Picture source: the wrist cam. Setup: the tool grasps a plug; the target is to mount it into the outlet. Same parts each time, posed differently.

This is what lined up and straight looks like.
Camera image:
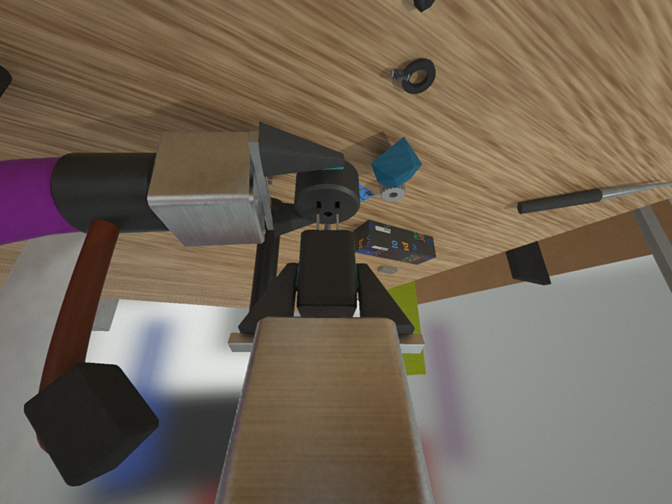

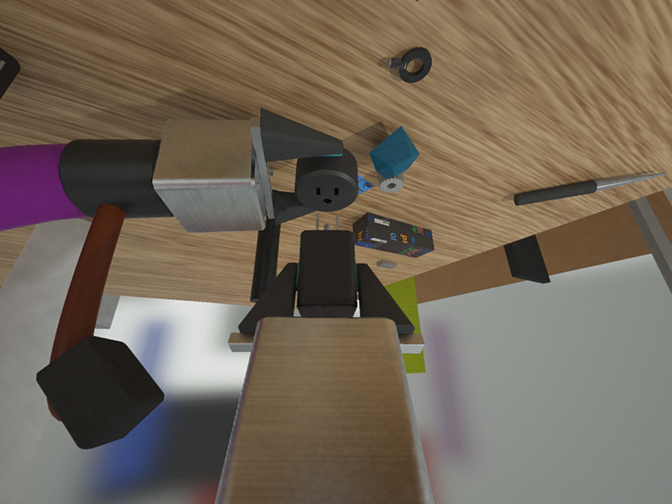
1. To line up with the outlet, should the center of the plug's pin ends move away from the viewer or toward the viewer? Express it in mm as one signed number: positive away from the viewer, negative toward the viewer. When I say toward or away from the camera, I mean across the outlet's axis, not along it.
-0.2
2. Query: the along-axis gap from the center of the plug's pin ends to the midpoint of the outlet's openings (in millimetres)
20.3

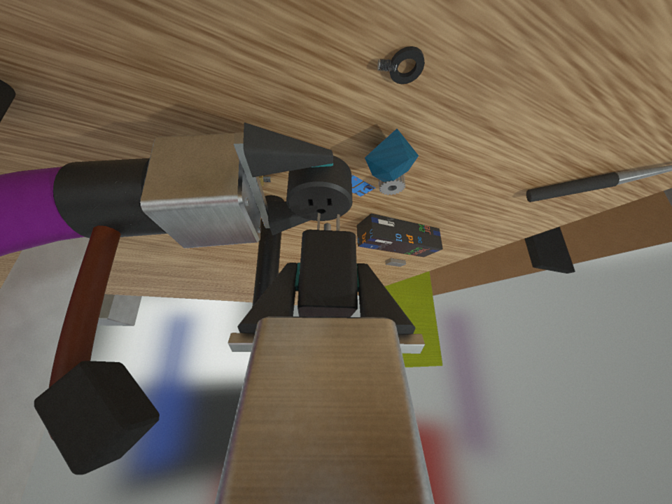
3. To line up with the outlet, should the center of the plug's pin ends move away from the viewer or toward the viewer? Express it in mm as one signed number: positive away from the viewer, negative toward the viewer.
0.2
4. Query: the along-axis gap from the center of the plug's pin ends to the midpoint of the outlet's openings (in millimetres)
10.6

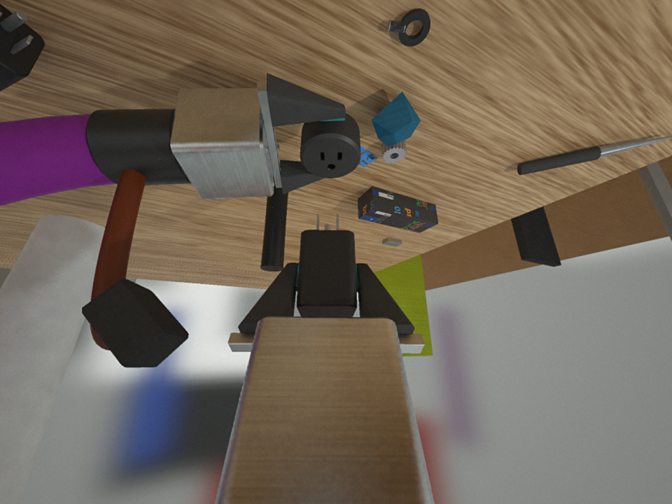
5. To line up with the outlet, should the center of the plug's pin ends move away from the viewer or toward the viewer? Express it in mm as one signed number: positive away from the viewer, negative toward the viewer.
-1.2
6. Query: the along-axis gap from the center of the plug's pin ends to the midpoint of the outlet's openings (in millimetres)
50.2

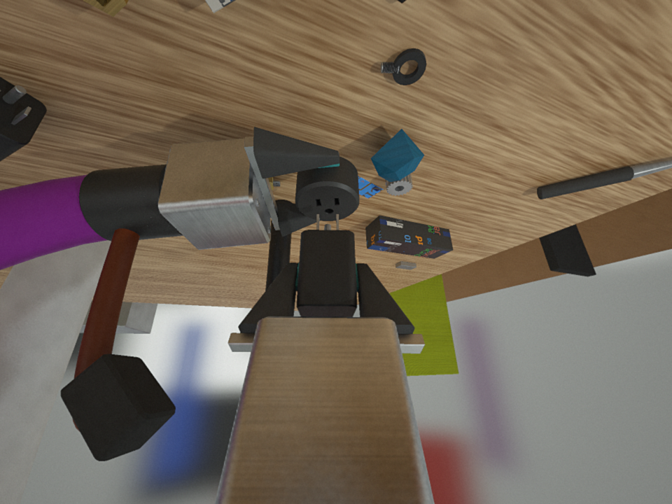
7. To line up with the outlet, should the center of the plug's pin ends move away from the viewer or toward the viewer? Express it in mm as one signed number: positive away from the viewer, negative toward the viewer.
2.7
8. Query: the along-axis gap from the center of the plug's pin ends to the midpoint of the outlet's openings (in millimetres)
13.5

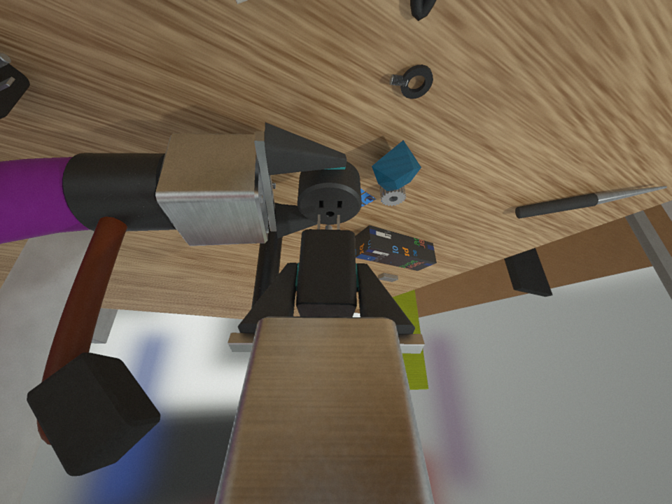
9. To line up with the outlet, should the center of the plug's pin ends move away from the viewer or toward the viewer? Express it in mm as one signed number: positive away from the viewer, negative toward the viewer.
1.8
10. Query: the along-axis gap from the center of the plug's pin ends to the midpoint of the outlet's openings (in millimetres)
11.9

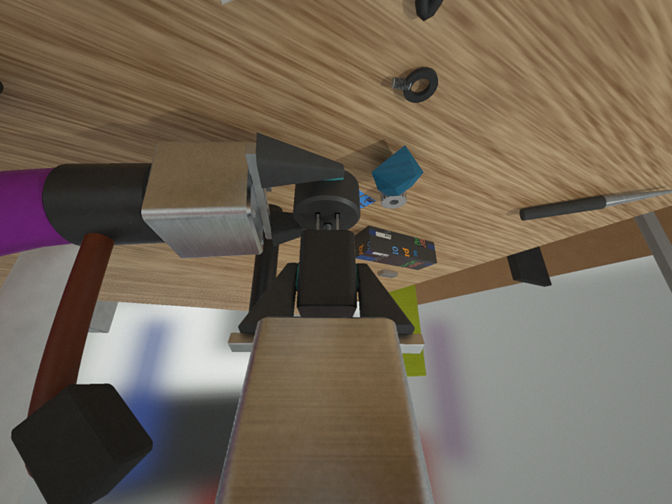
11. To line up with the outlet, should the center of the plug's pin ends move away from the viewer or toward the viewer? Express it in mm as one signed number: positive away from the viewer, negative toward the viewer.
-0.1
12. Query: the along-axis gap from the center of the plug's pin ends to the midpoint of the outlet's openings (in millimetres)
0.4
